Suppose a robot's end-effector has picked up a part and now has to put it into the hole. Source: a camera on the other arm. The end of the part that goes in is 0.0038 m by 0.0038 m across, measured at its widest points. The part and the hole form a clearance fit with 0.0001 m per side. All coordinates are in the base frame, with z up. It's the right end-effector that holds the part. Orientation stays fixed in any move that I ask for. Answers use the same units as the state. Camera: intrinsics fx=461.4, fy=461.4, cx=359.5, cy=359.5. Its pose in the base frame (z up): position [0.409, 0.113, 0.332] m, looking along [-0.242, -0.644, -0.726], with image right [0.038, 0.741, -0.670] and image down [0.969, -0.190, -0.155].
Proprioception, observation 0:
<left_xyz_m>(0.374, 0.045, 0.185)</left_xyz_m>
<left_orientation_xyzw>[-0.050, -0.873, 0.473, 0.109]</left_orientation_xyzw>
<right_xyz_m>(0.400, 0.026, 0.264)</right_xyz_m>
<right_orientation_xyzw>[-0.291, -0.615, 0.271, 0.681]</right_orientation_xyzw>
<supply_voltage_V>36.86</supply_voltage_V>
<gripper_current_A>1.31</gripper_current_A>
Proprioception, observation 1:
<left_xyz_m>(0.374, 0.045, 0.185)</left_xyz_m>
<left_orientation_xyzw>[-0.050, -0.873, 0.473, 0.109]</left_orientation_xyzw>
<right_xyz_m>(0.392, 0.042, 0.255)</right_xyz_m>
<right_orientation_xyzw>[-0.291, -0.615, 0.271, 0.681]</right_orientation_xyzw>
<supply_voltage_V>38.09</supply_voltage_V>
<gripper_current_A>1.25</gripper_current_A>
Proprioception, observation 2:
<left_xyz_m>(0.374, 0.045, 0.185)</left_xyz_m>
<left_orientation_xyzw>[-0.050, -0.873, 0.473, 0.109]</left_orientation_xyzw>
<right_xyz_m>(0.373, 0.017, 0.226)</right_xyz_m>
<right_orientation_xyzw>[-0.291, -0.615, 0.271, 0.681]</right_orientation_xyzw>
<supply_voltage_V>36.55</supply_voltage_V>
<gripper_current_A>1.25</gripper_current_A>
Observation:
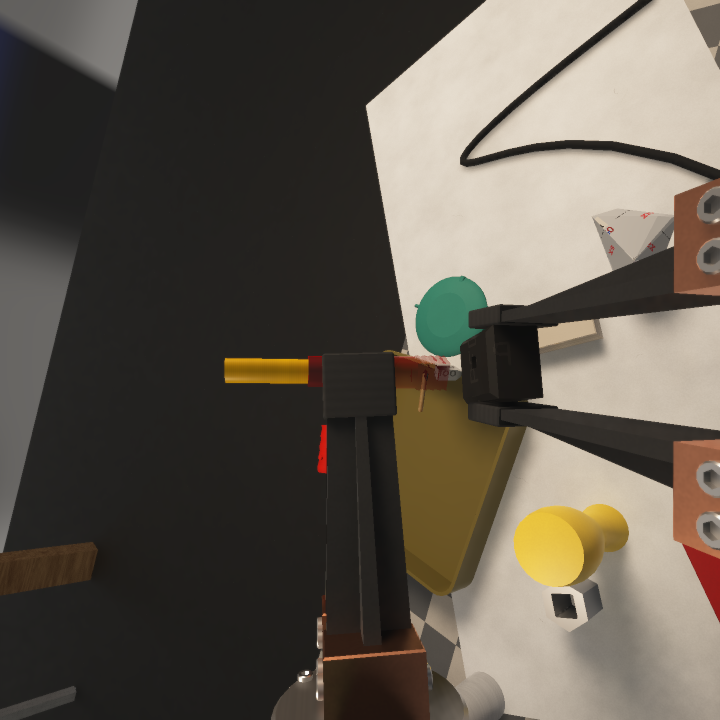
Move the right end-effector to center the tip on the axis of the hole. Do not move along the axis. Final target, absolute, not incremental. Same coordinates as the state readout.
(0.369, 0.017, 0.226)
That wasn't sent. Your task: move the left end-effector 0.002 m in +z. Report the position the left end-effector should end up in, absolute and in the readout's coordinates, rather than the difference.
(0.374, 0.045, 0.187)
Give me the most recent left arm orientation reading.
[-0.050, -0.873, 0.473, 0.109]
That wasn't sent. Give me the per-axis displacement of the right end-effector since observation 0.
(-0.027, -0.009, -0.038)
